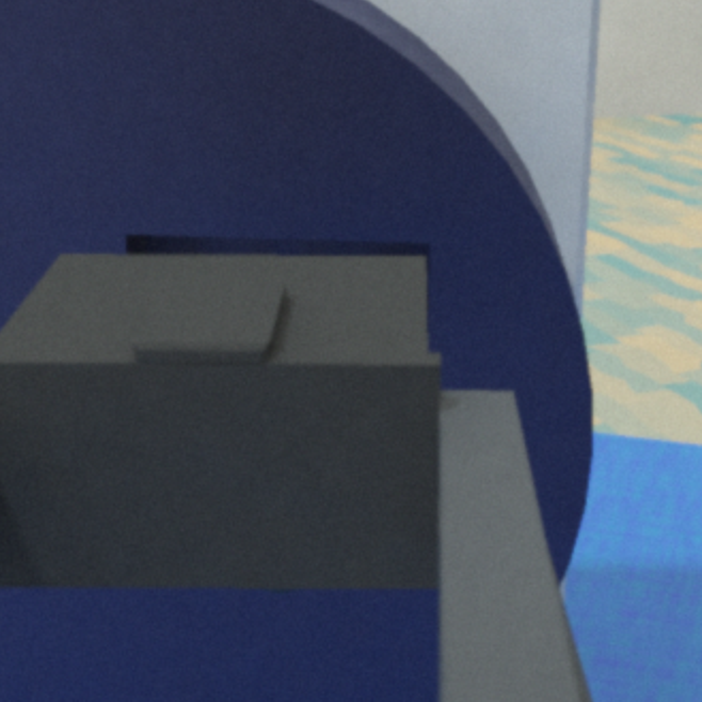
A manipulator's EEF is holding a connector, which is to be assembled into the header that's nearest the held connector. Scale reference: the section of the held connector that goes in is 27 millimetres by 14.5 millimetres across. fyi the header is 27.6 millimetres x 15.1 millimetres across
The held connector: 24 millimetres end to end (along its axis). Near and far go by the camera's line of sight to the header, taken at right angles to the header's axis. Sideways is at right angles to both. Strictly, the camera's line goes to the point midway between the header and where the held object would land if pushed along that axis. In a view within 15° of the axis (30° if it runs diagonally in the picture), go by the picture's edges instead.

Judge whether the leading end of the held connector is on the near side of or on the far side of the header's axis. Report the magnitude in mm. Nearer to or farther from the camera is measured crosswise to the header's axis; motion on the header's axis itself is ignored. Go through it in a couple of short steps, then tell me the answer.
Leading end at (247, 346), header at (278, 318)
Gap along the axis ≈ 24.7 mm
Pushed straight in, it lands at (279, 262)
Its miss has a component of 52.4 px to the near side
Scale that way ≈ 10.44 px/mm
Offset = 52.4 / 10.44 = 5.0 mm
Answer: 5.0 mm to the near side

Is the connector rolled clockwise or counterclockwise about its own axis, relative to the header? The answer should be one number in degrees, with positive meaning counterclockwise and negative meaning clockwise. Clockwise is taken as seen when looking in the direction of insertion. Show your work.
Across its leading end, its midline runs from (68, 345) to (425, 347)
Matched to the header, that would run from (68, 341) to (425, 350)
So it's rolled about 1° counterclockwise
Answer: 1

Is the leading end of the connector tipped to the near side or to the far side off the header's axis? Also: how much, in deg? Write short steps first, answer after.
Leading end at (247, 346)
20 mm back along its center line: (214, 450)
If it were straight, that would be at (210, 442)
The difference has a component of 6.5 px to the far side
At about 14.56 px/mm, that's 6.5 / 14.56 = 0.4 mm
Its tail end leans asin(0.4 / 20) = 1° that way, so its leading end points to the near side
Answer: 1° to the near side

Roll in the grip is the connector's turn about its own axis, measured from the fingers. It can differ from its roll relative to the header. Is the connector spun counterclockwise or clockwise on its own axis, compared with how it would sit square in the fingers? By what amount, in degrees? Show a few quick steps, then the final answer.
Across its leading end, its midline runs from (68, 345) to (425, 347)
Square in the fingers, that would run from (68, 345) to (425, 346)
So it's rolled about 0°
Answer: 0°

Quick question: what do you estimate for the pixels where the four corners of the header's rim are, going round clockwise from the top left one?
(125, 234), (430, 243), (425, 399), (131, 391)

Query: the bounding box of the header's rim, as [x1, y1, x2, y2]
[125, 234, 430, 399]

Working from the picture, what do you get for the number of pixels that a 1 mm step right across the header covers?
10.9

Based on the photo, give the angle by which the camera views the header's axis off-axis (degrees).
18

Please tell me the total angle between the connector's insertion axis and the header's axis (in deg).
2
